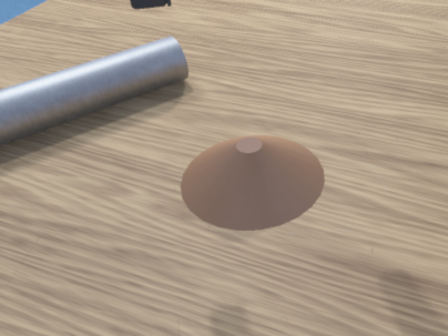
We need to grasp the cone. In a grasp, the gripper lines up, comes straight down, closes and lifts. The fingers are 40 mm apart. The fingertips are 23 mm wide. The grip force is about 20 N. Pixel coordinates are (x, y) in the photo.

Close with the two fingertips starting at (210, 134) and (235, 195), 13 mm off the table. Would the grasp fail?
Yes.
